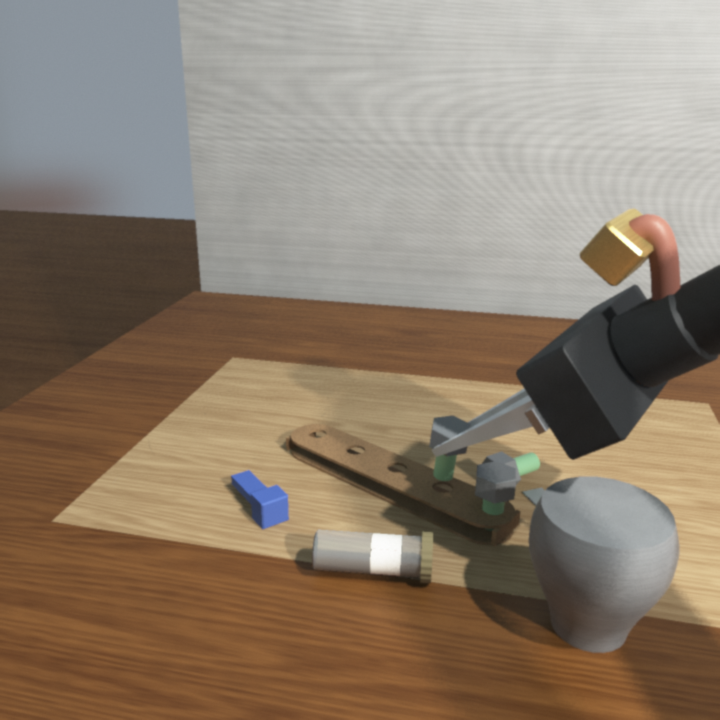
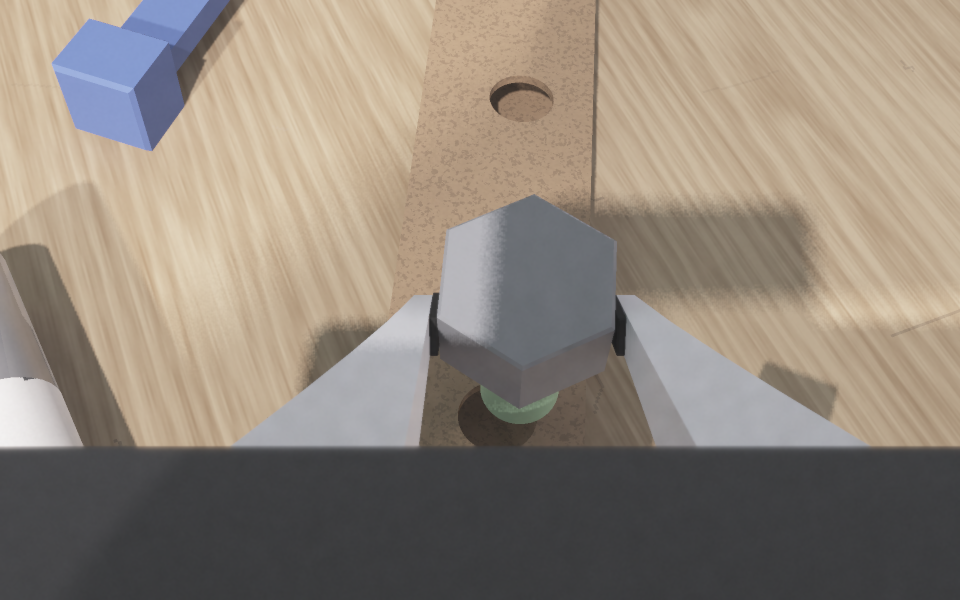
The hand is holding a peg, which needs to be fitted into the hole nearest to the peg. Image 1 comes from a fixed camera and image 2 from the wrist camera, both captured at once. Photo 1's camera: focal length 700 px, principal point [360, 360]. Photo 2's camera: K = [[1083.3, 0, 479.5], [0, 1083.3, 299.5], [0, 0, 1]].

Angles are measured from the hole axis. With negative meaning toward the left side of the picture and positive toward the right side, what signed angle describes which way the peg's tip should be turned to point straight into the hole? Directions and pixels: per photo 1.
+5°
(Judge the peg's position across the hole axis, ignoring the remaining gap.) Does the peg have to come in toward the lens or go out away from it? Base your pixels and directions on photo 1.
in
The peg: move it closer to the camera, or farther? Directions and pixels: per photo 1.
Closer
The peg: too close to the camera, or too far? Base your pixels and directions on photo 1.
Too far
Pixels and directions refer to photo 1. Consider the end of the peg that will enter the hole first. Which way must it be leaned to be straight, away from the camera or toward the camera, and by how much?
Toward the camera, 6°
